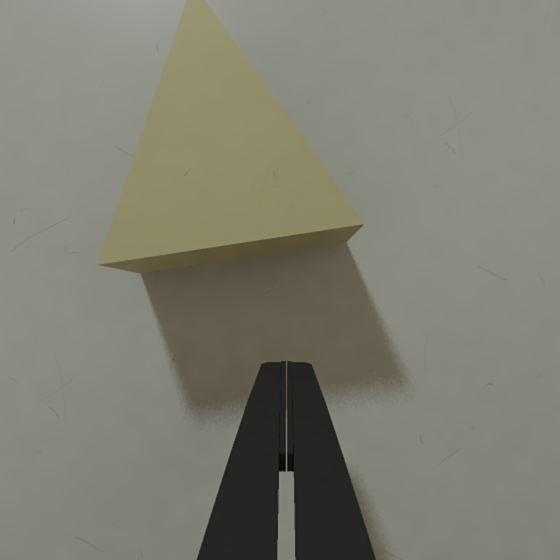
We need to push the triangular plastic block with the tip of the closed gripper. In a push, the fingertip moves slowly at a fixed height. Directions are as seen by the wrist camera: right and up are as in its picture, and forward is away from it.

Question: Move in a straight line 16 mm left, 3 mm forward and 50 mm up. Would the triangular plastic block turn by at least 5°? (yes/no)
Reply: no

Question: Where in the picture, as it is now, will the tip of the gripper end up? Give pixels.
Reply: [232, 196]

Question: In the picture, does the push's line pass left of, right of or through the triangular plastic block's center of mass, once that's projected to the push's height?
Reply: Through it

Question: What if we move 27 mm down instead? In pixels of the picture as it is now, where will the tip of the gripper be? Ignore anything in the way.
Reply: [286, 462]

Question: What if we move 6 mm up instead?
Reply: [286, 346]
